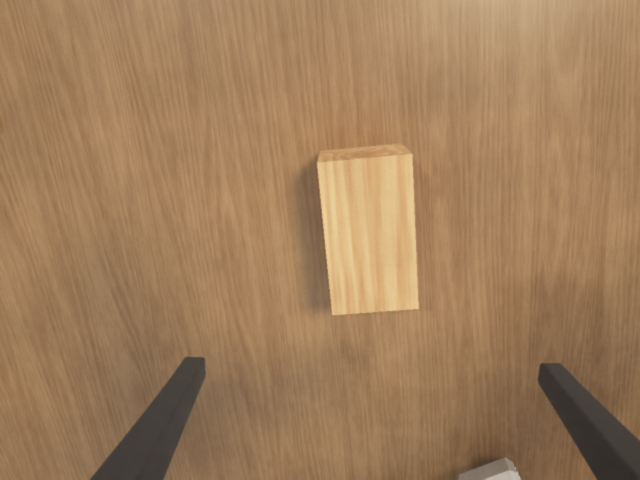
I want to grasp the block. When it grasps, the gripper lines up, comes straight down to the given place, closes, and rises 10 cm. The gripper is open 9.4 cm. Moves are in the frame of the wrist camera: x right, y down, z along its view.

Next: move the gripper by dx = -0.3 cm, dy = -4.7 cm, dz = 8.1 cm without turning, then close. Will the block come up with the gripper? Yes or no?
Yes
